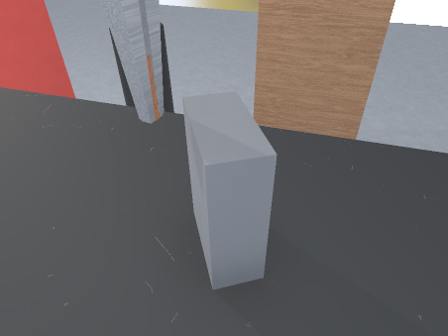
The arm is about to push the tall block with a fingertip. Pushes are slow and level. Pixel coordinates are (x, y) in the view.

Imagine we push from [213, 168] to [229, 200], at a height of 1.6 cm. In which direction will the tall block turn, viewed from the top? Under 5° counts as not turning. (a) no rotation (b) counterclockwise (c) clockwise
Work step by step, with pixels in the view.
In the view, it goes mostly down.
The center of mass is at [224, 191]. Projected to the push's height, it's at [225, 225].
The push's line passes right of the center of mass.
Pushing down, right of the center of mass, turns it clockwise.
Answer: c
